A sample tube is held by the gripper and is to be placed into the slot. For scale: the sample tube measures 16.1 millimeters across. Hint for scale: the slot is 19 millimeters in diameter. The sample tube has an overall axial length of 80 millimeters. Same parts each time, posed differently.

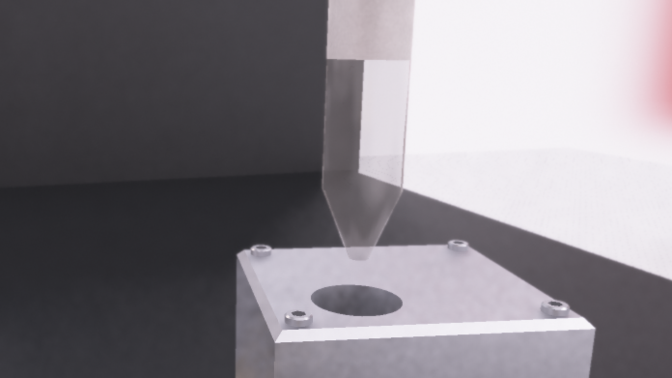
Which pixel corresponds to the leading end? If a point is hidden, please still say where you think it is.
(358,257)

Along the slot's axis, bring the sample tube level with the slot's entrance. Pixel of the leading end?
(356,299)

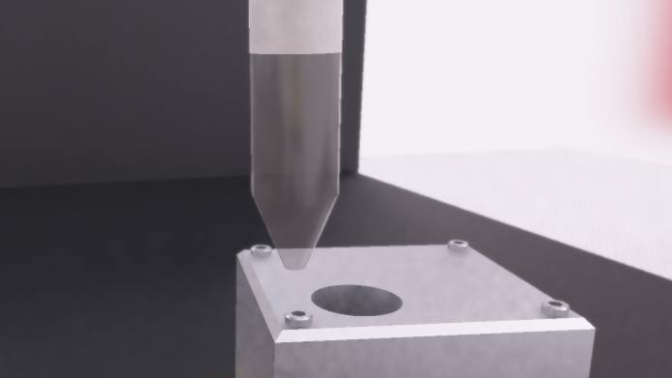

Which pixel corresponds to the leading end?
(294,266)

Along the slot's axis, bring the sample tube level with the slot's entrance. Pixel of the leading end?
(293,317)

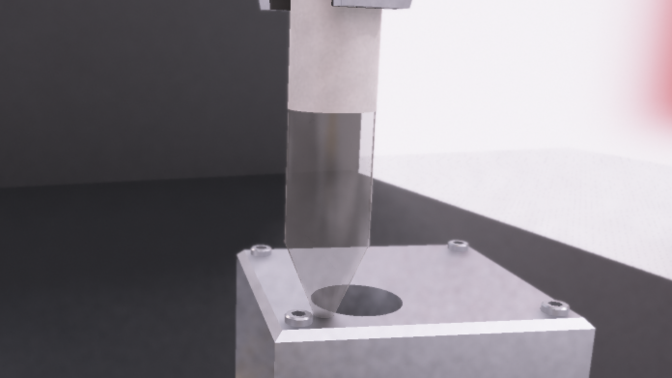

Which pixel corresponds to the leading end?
(323,314)

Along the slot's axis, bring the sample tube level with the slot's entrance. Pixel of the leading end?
(323,315)

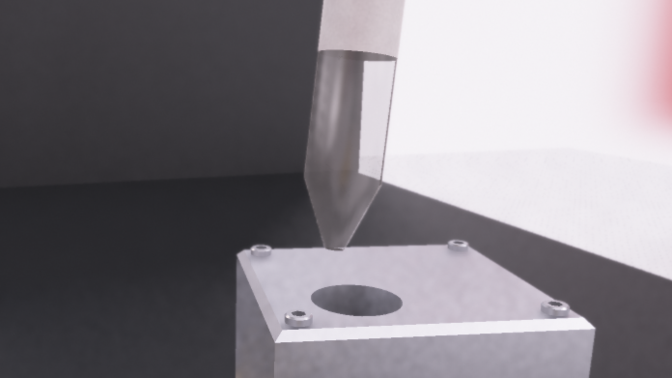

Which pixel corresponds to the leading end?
(334,249)

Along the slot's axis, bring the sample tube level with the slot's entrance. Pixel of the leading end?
(332,294)

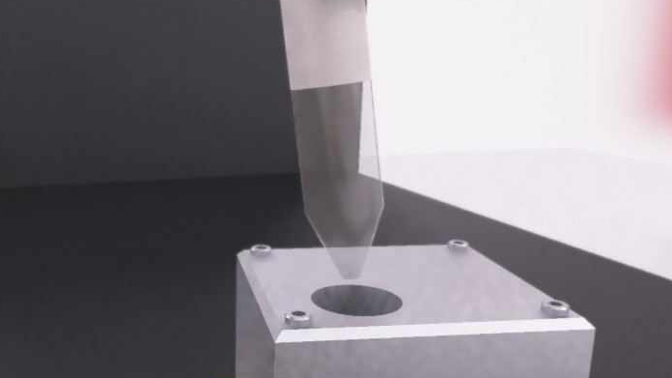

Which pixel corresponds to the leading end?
(351,276)

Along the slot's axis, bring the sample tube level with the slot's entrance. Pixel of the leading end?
(350,296)

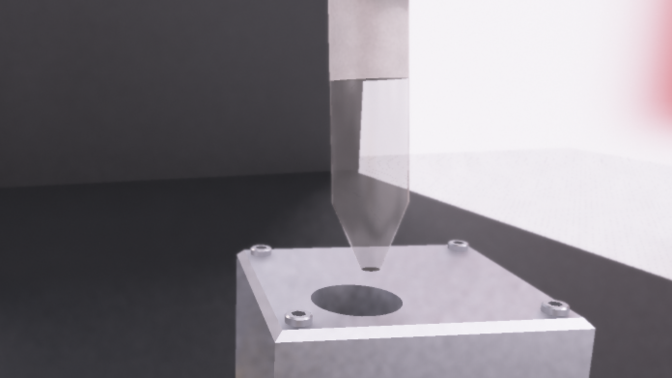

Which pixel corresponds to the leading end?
(370,269)

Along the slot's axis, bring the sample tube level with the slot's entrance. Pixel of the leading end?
(369,291)

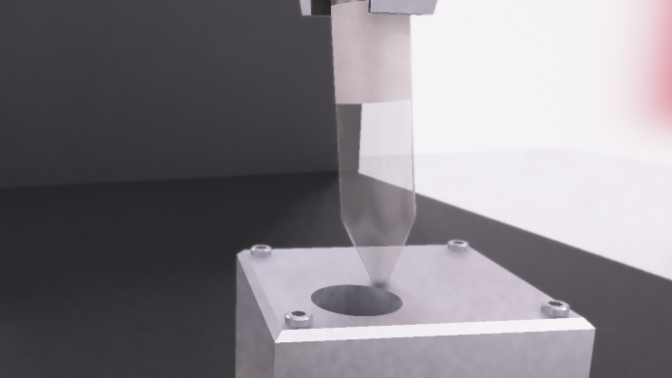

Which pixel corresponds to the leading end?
(380,280)

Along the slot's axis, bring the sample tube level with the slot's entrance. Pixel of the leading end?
(380,282)

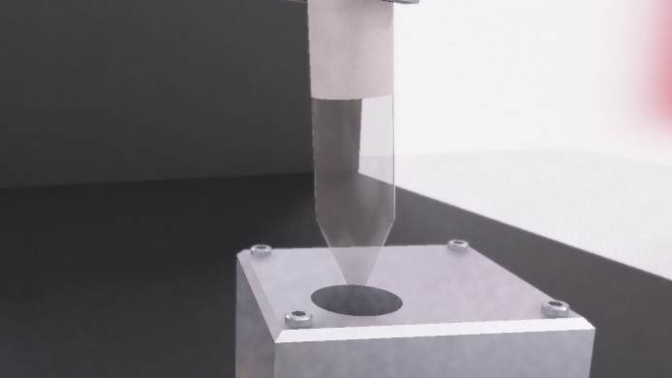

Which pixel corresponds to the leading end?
(356,283)

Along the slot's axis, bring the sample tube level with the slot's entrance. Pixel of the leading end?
(356,294)
